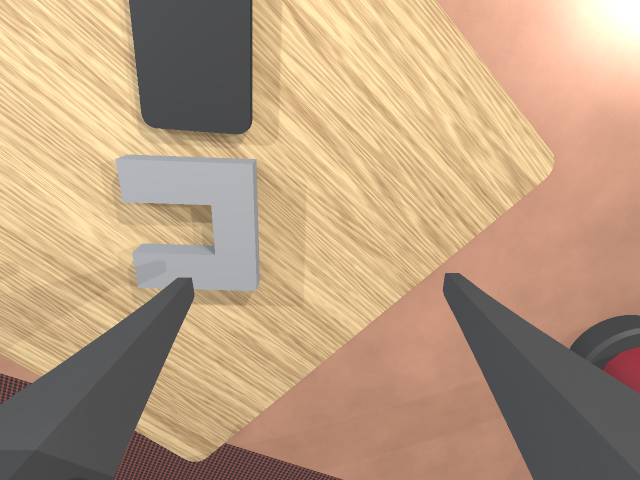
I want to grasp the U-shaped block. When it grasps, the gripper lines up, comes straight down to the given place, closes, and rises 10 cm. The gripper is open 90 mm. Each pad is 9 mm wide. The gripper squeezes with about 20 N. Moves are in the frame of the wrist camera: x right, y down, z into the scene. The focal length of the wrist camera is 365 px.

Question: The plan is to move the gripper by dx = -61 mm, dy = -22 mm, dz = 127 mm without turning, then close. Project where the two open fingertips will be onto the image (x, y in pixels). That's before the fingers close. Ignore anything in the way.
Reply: (169, 232) and (296, 230)

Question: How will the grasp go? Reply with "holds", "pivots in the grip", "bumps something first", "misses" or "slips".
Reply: misses
